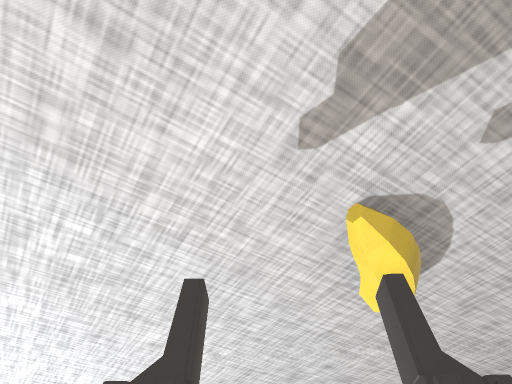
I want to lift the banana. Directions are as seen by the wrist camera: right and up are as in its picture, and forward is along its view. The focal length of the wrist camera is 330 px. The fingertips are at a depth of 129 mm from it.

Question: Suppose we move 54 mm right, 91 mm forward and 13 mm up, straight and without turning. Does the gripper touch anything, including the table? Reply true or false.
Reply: true

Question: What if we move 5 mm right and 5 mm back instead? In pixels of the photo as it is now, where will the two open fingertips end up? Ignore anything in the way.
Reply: [217, 293] and [396, 289]

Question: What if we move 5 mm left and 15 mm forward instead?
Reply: [201, 279] and [355, 275]

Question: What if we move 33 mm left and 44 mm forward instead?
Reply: [157, 264] and [284, 261]

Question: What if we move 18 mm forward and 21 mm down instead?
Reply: [213, 323] and [363, 320]
